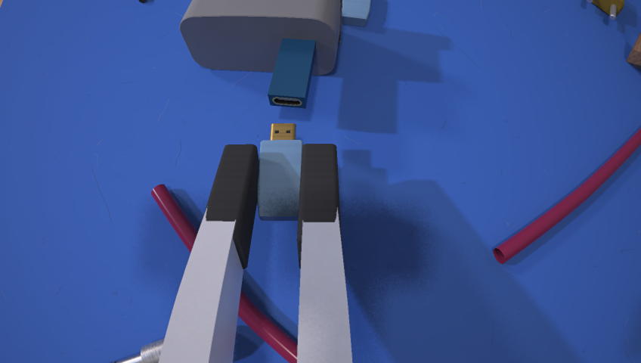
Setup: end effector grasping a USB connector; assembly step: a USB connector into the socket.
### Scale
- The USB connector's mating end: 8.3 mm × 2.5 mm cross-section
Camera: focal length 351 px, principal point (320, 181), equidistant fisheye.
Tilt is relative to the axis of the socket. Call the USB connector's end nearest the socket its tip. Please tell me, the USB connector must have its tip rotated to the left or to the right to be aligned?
To the right.
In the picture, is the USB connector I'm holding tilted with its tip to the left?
Yes
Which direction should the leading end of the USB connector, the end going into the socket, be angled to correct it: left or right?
right
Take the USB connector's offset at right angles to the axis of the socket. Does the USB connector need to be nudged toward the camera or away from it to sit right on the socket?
Toward it
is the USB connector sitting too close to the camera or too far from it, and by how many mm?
too far from the camera, 2 mm
